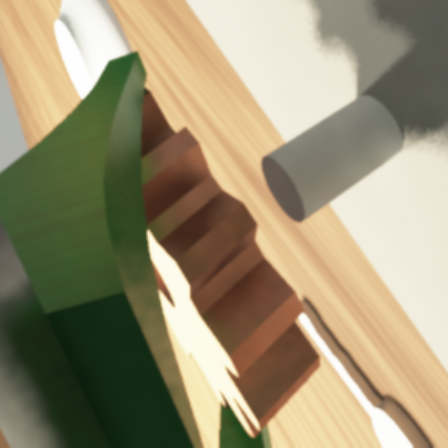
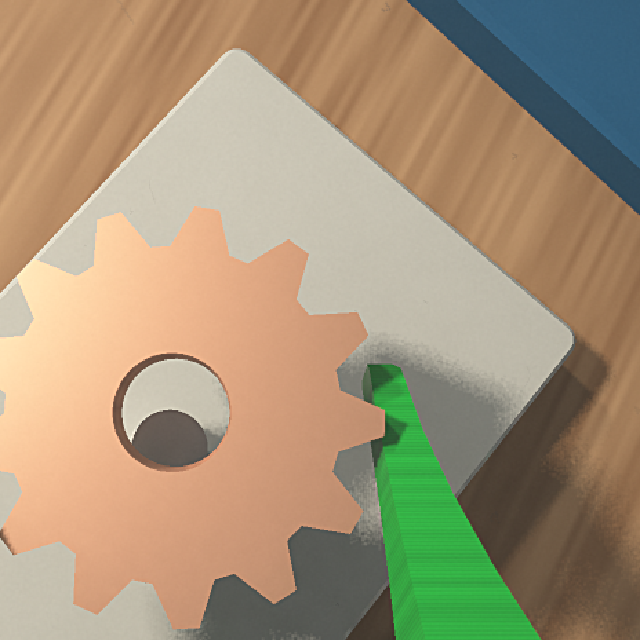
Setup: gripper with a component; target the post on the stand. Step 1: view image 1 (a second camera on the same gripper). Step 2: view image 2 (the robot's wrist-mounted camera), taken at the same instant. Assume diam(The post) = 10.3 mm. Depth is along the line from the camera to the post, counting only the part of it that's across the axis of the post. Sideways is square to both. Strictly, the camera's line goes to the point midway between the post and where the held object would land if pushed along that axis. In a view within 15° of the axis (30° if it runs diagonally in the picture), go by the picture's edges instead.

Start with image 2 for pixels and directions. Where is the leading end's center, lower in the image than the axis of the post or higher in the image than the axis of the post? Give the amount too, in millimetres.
4.3 mm higher

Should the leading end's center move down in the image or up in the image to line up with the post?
Down

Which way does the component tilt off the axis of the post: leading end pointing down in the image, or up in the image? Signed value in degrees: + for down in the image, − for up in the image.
-2.0

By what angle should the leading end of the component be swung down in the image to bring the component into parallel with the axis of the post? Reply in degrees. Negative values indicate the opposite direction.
2.0

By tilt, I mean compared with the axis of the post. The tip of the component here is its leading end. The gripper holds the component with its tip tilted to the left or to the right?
The tip is tilted to the right.
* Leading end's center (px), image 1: (203, 216)
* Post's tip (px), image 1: (282, 188)
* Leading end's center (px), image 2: (175, 412)
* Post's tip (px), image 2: (169, 447)
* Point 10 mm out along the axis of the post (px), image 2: (175, 448)
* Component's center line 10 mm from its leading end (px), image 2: (171, 412)
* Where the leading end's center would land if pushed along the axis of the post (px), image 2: (169, 415)
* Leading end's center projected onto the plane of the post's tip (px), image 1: (265, 176)
